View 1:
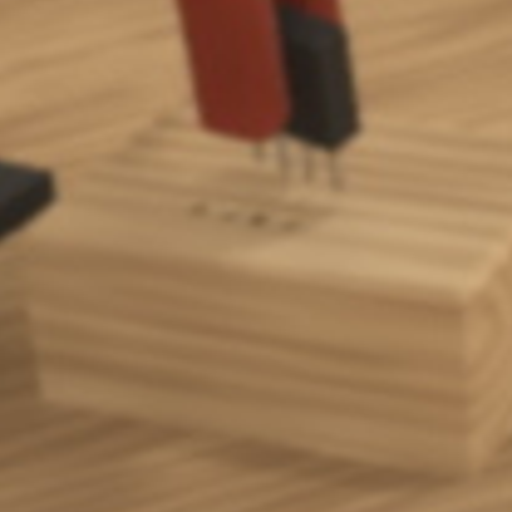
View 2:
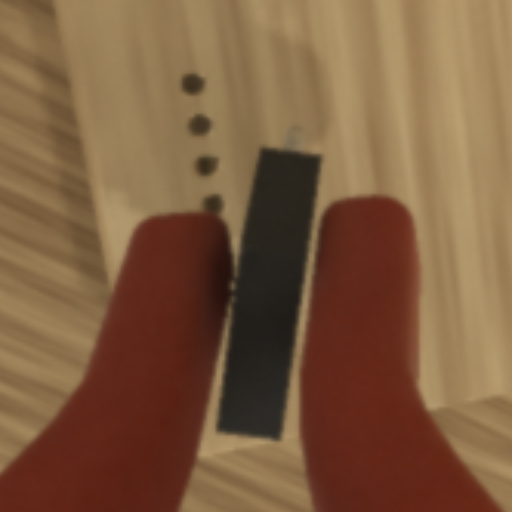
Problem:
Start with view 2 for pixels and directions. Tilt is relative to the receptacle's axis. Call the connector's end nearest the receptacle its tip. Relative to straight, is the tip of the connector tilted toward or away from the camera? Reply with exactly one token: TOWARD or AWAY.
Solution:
TOWARD
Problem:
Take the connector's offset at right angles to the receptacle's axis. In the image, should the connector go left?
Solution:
Yes
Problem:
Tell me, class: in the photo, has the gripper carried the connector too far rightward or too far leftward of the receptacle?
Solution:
It has carried it too far rightward.
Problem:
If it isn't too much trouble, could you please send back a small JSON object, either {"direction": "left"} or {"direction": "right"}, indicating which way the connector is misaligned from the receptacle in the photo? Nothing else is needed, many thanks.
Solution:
{"direction": "right"}
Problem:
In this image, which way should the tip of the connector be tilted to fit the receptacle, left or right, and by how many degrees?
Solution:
Left, 11 degrees
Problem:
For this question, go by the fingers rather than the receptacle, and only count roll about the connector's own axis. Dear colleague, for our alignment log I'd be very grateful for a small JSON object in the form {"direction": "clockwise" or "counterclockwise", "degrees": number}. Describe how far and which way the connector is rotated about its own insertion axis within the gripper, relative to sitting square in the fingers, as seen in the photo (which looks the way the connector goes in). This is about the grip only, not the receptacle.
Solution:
{"direction": "clockwise", "degrees": 15}
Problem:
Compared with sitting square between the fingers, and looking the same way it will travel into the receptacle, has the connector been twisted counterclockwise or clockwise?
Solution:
clockwise
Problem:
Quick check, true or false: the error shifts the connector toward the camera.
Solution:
False
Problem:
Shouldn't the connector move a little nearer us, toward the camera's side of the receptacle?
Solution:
Yes
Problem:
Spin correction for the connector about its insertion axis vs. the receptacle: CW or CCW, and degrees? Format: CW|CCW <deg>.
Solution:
CCW 15
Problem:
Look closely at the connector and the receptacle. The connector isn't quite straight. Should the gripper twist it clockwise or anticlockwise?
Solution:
anticlockwise
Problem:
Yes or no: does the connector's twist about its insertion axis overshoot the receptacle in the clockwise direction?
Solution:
Yes
